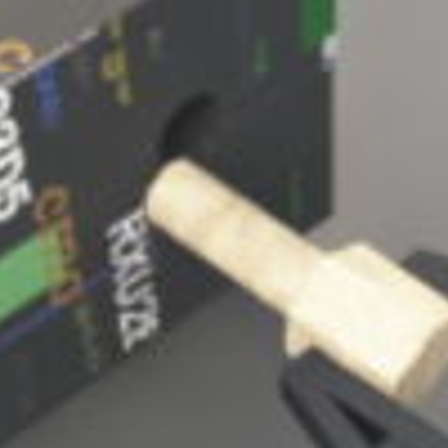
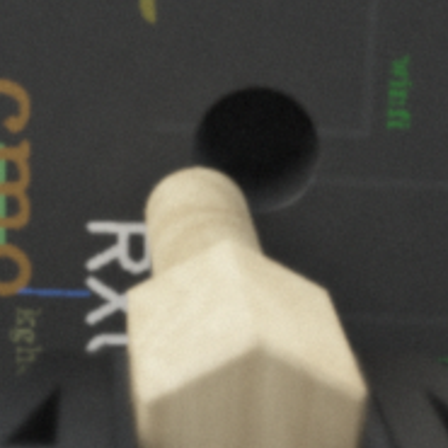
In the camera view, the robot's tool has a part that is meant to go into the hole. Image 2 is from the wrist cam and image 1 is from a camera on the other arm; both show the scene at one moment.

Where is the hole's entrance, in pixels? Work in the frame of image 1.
(191, 133)

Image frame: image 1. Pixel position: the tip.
(169, 190)

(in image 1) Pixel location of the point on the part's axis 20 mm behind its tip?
(283, 269)

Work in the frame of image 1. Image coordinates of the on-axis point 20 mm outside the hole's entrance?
(294, 213)

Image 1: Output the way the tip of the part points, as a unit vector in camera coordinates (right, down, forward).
[-0.77, -0.57, 0.28]

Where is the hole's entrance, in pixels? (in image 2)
(256, 150)

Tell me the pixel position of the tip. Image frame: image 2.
(196, 216)

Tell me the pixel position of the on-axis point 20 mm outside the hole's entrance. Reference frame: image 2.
(255, 208)

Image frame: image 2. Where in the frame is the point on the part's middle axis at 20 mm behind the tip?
(216, 305)

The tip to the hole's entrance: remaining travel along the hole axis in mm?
0.9 mm

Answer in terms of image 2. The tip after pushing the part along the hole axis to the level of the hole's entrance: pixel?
(196, 213)

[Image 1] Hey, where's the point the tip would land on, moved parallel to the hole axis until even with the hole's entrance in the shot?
(165, 187)

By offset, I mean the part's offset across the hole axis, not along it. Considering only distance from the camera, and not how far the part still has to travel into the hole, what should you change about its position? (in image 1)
Move it closer to the camera

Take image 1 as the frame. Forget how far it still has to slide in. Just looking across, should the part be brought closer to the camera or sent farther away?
closer

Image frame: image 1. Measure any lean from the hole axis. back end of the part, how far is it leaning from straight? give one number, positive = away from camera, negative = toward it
+8.1°

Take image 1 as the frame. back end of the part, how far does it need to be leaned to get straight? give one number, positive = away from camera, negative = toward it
-8.1°

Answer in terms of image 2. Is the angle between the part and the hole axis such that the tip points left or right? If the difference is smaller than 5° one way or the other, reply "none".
Left

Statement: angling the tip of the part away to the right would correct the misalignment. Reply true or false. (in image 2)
true
